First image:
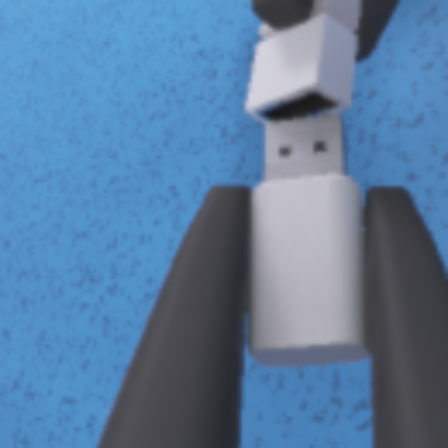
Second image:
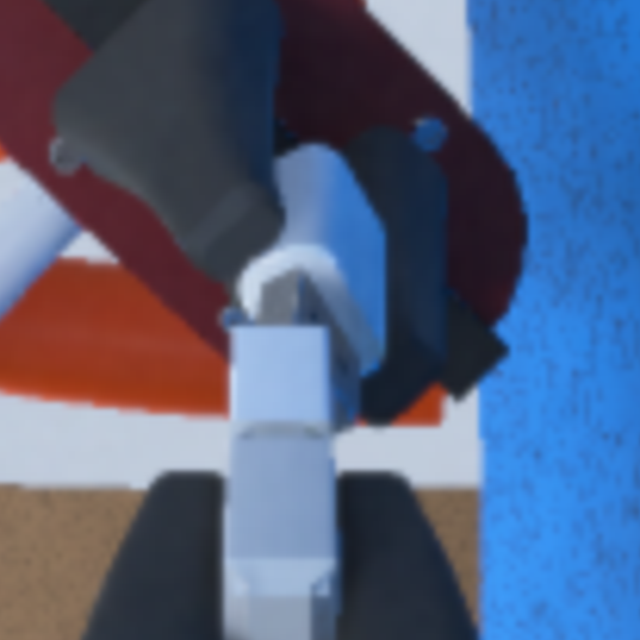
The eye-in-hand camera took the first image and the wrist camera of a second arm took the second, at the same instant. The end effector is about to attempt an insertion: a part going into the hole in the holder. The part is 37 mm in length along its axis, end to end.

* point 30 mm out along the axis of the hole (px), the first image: [271, 290]

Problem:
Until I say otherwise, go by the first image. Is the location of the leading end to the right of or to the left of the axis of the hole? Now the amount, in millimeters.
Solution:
1.7 mm right

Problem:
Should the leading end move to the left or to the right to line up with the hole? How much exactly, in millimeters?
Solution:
1.7 mm left
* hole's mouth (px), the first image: [297, 109]
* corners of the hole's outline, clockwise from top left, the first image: [258, 112], [315, 90], [337, 104], [280, 126]
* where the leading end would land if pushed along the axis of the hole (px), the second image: [305, 398]
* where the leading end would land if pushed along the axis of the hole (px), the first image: [307, 114]
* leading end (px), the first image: [306, 124]

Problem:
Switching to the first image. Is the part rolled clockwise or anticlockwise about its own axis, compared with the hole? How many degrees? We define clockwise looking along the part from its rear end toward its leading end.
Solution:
29.4° clockwise
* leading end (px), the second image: [305, 386]

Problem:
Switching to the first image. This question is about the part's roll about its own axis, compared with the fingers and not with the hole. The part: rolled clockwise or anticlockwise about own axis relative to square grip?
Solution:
anticlockwise
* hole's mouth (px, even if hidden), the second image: [280, 397]
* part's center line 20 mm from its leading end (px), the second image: [315, 284]

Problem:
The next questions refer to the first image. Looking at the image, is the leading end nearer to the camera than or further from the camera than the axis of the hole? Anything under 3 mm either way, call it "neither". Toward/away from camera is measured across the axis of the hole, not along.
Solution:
neither
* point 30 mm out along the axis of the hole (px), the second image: [280, 220]

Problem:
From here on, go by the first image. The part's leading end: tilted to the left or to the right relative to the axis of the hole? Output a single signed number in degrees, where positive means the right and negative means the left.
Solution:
-7.0

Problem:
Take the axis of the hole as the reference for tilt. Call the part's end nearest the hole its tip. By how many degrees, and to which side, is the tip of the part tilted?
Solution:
7.0° to the left
